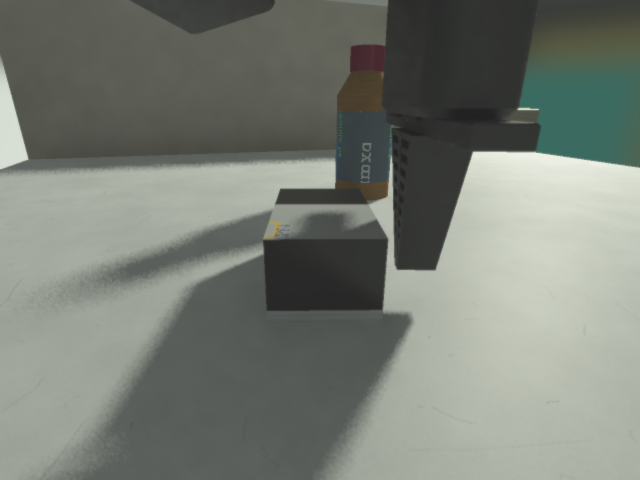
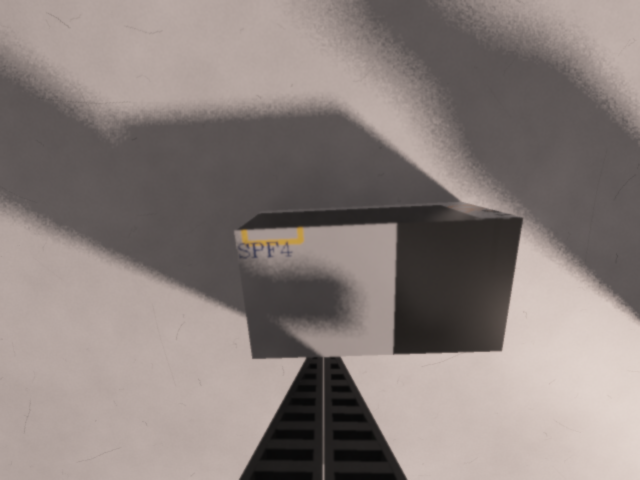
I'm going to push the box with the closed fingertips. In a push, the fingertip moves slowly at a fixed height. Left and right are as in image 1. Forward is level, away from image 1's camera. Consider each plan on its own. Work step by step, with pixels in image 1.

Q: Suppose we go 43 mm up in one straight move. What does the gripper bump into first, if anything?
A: Path of the gripper's tip: (414, 267) to (425, 164)
Height above the table: 13 mm to 56 mm
Nothing is in the way.
Answer: Nothing

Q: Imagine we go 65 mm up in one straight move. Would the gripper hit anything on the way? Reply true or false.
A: Path of the gripper's tip: (414, 267) to (432, 103)
Height above the table: 13 mm to 77 mm
Nothing is in the way.
Answer: false

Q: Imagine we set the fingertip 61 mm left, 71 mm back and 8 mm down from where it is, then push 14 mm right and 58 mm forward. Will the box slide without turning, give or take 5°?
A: Center of mass: (321, 243)
Path: (235, 415) to (303, 298)
The line of the push goes through the center of mass.
That leaves almost no lever to turn it.
Answer: Yes
